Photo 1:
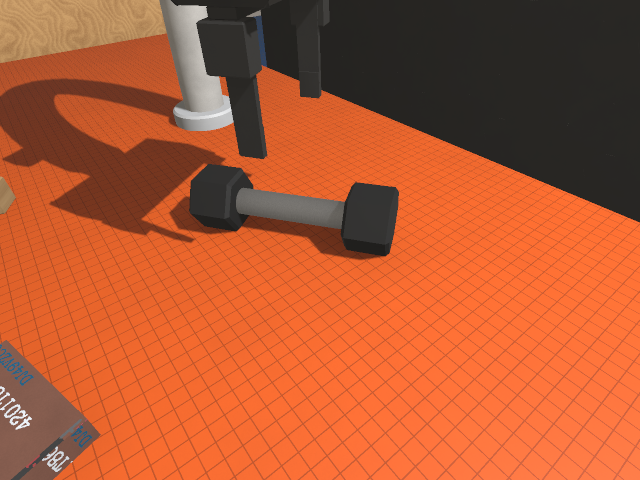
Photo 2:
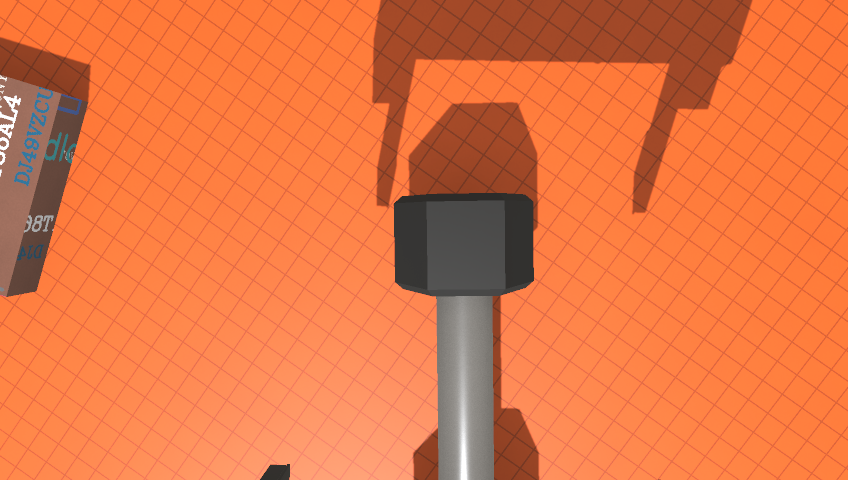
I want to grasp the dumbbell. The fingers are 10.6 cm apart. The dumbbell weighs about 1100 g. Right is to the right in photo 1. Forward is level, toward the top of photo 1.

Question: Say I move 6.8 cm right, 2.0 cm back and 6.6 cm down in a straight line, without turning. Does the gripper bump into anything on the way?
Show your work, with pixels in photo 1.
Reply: Path of the gripper's tip: (286, 122) to (374, 207)
Height above the table: 10.6 cm to 4.0 cm
Nothing is in the way.
Answer: No
